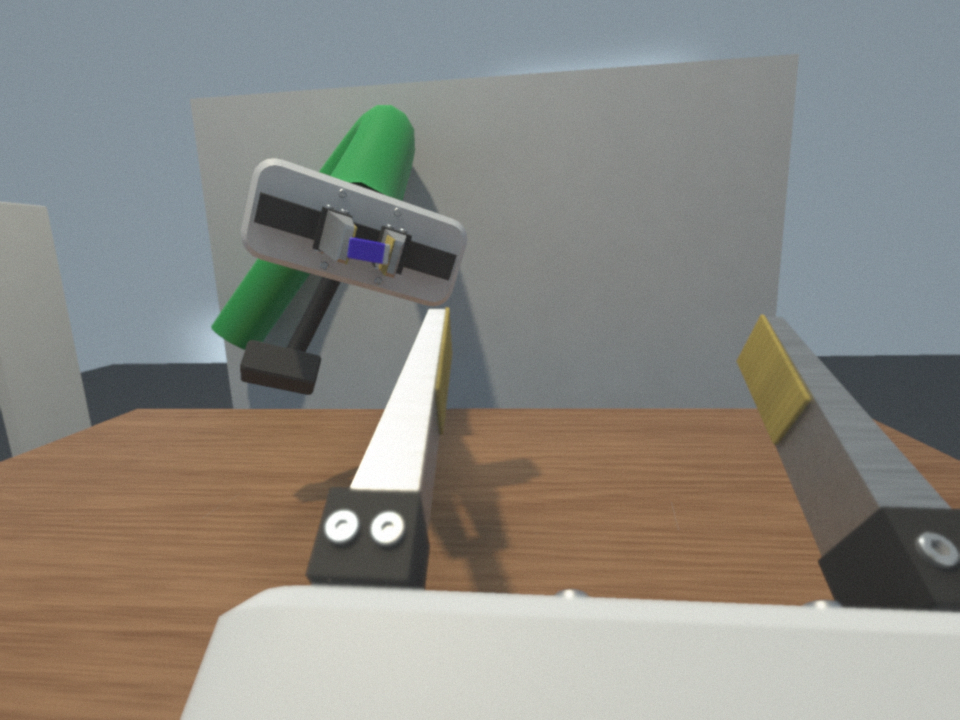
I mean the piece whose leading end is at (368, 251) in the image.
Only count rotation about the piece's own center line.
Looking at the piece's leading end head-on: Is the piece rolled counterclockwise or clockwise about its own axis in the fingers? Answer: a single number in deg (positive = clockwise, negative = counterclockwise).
-7
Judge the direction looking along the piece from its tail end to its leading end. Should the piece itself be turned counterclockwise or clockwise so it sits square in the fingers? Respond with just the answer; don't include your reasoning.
Counterclockwise
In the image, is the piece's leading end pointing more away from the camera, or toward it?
Toward
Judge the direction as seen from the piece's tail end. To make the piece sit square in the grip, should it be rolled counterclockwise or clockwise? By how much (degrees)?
7° counterclockwise
